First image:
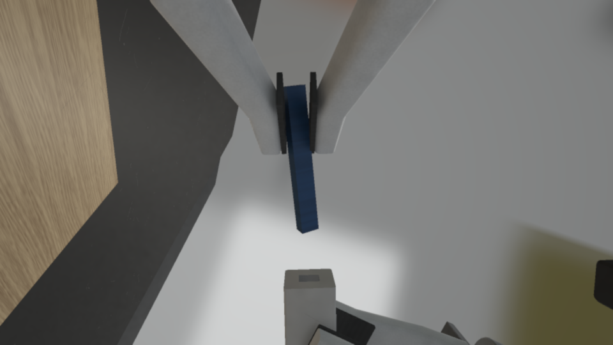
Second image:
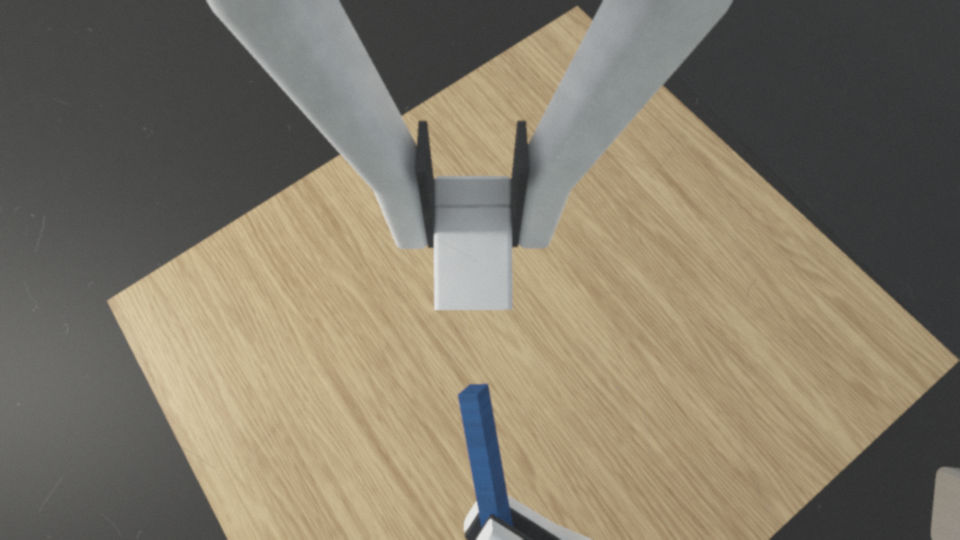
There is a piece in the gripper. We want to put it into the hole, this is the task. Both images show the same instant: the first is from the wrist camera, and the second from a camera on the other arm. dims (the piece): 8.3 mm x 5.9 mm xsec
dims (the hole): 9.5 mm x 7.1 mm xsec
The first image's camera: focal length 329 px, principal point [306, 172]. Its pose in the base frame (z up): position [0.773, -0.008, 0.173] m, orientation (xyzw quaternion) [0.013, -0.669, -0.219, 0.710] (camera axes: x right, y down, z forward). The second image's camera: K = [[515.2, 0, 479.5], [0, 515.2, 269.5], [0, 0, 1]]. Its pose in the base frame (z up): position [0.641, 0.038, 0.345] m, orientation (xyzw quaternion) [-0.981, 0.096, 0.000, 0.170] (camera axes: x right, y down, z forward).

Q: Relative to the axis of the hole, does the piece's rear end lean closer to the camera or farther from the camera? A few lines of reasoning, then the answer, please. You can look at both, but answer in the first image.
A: If it were straight, the piece would be seen about 74° from end-on
It's seen about 64° from end-on
Its rear end leans 74 - 64 = 10° closer to the camera, so its tip points farther from the camera
Final answer: closer
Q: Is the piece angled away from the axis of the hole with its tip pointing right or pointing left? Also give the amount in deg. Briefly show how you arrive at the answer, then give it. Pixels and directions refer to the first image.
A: Tip at [307, 229]
50 mm back along its center line: [296, 118]
If it were straight, that would be at [305, 117]
The difference has a component of 9.1 px left
At about 2.35 px/mm, that's 9.1 / 2.35 = 3.9 mm
Its rear end leans asin(3.9 / 50) = 4° that way, so its tip points right
Final answer: right, 4 deg
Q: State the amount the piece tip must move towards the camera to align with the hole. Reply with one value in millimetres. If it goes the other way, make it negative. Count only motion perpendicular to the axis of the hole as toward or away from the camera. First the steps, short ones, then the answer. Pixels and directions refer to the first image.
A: The first image: tip at [307, 229], hole at [309, 278]
The second image: tip at [473, 389], hole at [473, 306]
Let g be the gap along the axis, d the offset away from the first image's camera, and s the offset to the right in the first image
s ≈ -0.2 mm
In the first image it looks 21.3 mm out along the axis: 0.91 g + 0.41 d = 21.3
In the second image it looks -0.2 mm across the axis (right is positive): -1.0 d + 0.03 s = -0.2
Solving: g = 23.3 mm, d = 0.2 mm
Final answer: 0.2
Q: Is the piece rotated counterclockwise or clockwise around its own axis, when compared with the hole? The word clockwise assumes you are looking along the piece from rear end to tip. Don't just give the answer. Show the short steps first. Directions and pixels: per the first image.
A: Across its tip, its midline runs from [299, 231] to [315, 226]
Matched to the hole, that would run from [298, 229] to [316, 228]
So it's rolled about 25° counterclockwise
Final answer: counterclockwise
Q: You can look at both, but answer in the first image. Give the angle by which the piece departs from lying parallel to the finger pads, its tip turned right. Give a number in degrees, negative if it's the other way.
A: 5
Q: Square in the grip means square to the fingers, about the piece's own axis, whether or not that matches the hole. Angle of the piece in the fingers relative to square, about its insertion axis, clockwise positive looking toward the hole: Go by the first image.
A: -25°
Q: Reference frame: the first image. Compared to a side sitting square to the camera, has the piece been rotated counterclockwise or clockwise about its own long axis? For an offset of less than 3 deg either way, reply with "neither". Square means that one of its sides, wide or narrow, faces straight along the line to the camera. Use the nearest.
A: counterclockwise
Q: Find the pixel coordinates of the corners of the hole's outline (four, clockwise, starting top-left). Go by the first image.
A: [298, 275], [318, 274], [319, 281], [298, 281]
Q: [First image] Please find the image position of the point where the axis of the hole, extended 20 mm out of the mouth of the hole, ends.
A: [308, 236]
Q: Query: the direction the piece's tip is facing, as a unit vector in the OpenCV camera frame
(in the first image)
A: [0.09, 0.96, 0.28]
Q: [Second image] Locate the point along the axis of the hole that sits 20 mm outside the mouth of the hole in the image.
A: [473, 377]
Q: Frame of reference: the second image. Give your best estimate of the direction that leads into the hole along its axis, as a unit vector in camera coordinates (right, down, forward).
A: [-0.01, -1.00, -0.01]
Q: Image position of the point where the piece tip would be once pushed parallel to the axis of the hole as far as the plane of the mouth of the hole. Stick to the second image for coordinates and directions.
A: [472, 306]
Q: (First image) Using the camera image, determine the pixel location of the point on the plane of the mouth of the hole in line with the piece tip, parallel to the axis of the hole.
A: [308, 277]
